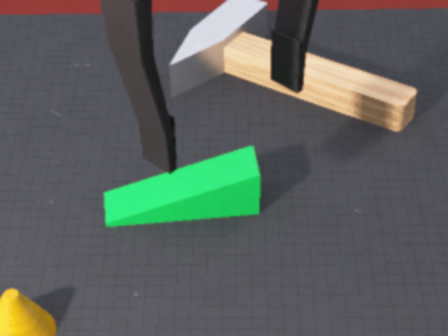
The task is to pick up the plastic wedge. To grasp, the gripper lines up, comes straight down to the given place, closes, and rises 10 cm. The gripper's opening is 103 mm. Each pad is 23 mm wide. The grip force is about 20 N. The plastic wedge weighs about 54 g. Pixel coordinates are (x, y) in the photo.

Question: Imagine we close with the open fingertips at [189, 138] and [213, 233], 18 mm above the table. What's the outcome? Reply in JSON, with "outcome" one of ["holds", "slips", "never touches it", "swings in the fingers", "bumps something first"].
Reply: {"outcome": "holds"}
